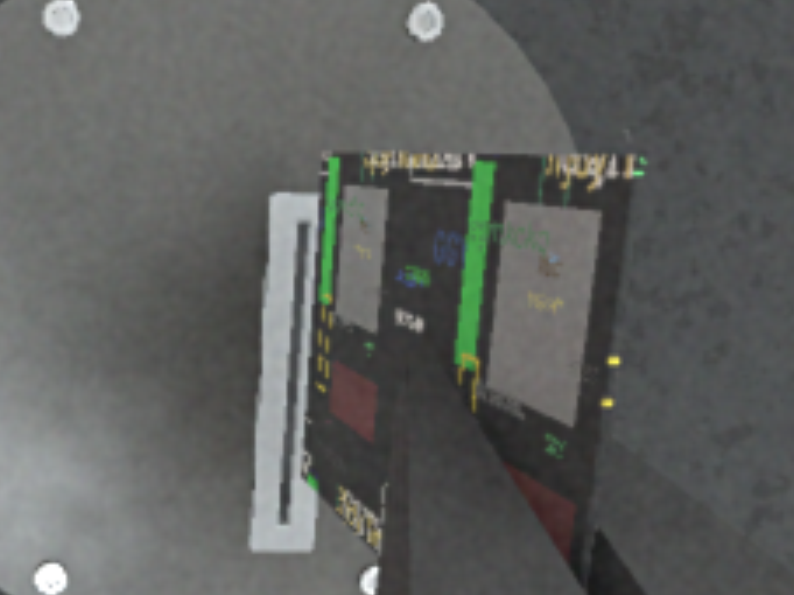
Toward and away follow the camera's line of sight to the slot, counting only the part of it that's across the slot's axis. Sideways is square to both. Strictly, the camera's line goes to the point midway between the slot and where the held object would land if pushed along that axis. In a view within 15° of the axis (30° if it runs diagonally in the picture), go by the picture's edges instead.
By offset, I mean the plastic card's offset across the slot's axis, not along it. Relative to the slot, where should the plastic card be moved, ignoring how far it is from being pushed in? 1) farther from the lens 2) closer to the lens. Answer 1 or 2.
1

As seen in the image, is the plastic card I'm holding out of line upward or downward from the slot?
upward

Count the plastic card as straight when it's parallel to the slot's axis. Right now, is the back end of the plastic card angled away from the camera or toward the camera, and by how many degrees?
Away from the camera, 2 degrees

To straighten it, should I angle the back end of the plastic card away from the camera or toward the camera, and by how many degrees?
Toward the camera, 2 degrees
